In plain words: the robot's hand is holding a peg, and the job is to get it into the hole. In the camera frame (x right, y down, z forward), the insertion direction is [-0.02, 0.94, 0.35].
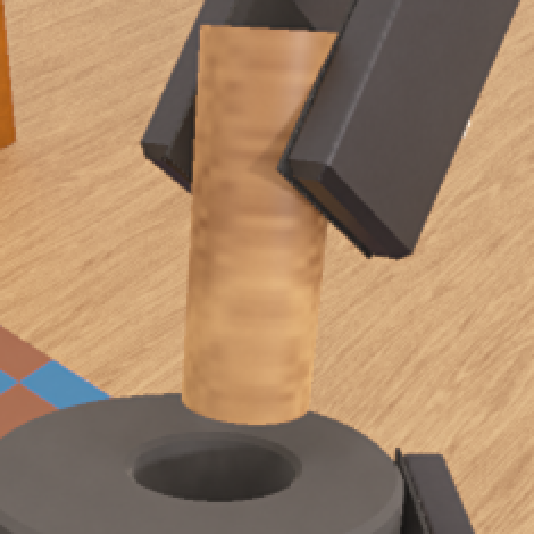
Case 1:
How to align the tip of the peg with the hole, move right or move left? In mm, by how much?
3.7 mm left
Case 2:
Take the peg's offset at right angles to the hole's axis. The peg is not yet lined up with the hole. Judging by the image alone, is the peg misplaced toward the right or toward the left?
Toward the right
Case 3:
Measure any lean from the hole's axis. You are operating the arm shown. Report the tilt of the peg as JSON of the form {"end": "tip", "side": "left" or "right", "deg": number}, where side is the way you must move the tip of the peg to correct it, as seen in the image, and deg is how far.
{"end": "tip", "side": "right", "deg": 2}
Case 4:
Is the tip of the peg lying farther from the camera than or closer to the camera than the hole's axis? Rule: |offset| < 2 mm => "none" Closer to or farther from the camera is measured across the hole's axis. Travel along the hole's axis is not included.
farther
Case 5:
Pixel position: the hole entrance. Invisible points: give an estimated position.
(213, 463)
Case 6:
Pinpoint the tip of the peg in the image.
(245, 400)
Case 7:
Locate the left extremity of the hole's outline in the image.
(131, 460)
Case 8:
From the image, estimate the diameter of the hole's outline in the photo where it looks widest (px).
165
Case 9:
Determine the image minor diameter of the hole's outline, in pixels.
65
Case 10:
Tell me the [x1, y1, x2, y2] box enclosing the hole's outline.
[131, 433, 295, 498]
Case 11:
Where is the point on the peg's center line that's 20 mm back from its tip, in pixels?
(257, 240)
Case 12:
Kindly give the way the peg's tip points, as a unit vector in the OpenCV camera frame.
[-0.05, 0.93, 0.37]
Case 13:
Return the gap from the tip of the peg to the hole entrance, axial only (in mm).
7.0
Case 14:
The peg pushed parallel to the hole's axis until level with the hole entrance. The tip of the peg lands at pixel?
(243, 452)
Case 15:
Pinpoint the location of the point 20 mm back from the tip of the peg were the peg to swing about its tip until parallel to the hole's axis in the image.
(251, 239)
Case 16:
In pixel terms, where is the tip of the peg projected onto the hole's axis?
(214, 410)
